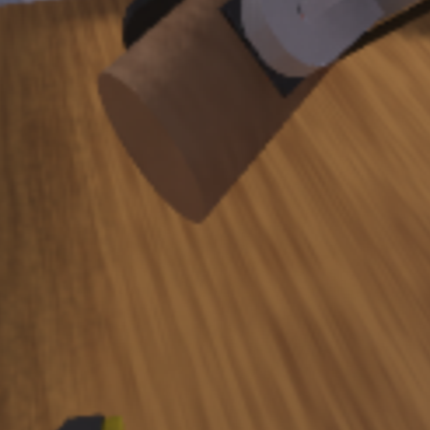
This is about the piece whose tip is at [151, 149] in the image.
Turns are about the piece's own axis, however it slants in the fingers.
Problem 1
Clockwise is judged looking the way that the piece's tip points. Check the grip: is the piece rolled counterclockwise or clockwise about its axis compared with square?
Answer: counterclockwise
